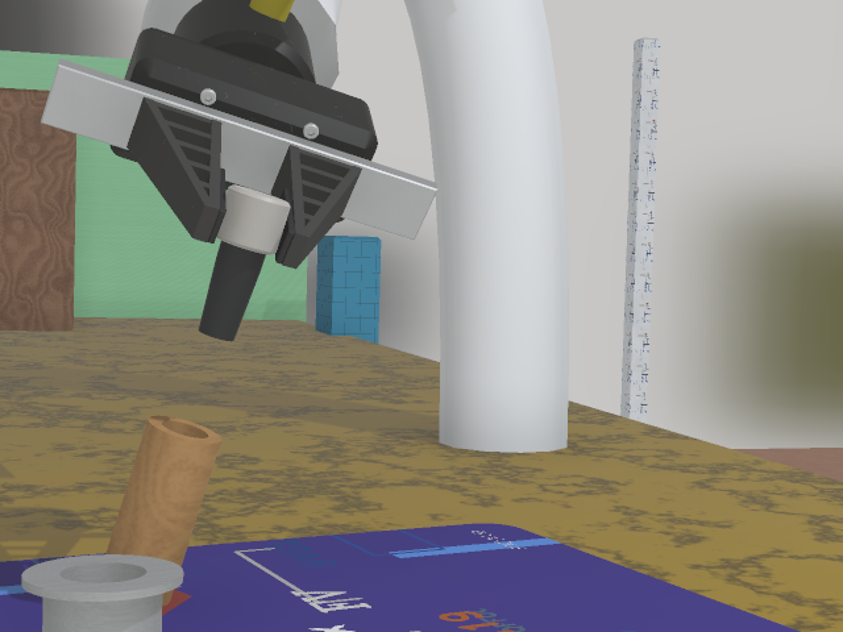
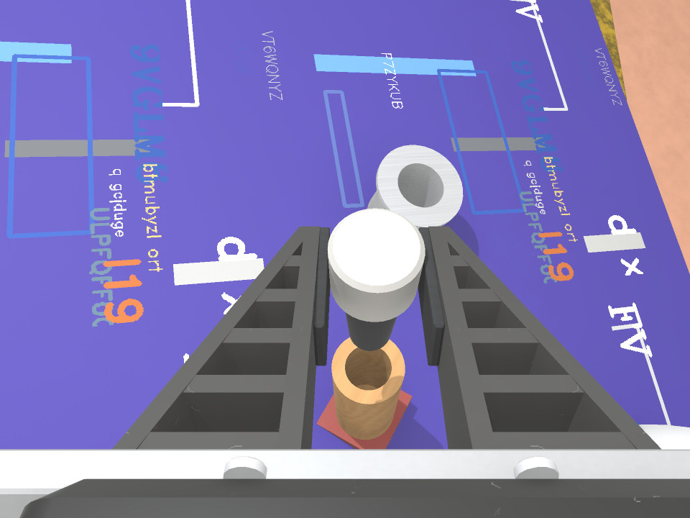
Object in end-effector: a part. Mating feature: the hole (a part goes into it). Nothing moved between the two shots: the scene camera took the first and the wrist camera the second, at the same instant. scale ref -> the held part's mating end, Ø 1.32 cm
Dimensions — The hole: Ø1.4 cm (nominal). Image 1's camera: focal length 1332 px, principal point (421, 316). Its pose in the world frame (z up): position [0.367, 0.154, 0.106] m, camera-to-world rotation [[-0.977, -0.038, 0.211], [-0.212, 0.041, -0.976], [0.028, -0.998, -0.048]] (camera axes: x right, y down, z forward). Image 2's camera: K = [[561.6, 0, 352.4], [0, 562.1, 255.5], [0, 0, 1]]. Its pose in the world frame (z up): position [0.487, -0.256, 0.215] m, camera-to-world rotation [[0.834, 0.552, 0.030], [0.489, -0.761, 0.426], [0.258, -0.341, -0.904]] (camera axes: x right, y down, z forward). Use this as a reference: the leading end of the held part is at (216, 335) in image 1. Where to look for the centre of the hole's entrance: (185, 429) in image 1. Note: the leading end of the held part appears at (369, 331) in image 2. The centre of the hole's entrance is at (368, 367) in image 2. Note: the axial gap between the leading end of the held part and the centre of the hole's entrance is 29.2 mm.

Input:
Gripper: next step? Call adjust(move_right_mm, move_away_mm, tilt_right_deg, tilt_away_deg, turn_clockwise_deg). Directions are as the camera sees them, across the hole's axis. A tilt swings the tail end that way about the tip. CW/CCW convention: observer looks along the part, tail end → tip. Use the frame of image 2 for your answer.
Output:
adjust(0.3, 0.1, 0, 0, 0)
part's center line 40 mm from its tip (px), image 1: (257, 203)
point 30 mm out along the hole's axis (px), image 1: (215, 332)
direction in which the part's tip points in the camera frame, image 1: [-0.31, 0.94, 0.11]
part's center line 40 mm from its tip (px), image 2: (375, 253)
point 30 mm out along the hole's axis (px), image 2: (371, 329)
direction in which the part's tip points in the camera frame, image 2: [0.00, 0.49, 0.87]
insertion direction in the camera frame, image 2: [0.00, 0.49, 0.87]
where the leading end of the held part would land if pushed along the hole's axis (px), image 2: (367, 367)
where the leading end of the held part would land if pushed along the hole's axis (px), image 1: (186, 429)

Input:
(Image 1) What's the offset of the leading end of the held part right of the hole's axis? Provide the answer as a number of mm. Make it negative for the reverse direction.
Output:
0.3

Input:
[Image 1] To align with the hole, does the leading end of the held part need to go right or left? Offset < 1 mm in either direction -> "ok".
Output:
ok
